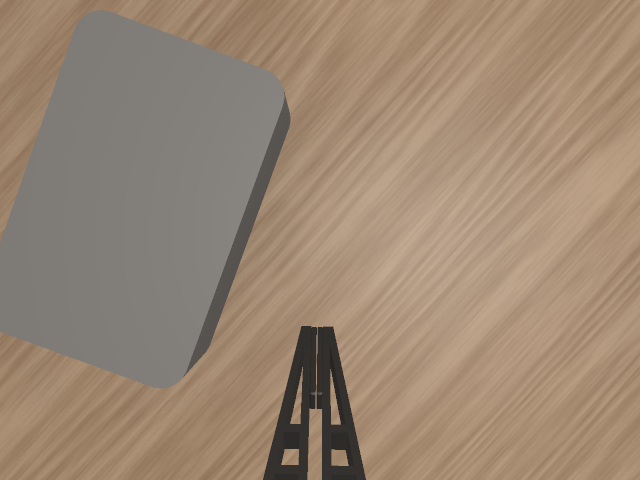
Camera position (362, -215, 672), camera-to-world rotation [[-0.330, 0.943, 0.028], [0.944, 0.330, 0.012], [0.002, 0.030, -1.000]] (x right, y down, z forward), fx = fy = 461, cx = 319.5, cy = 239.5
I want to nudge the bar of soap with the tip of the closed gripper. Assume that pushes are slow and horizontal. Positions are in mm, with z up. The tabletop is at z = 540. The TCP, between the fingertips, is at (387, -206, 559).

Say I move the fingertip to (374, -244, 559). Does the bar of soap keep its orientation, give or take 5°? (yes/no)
yes

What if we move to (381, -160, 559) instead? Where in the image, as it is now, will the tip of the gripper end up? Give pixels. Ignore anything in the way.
(502, 374)
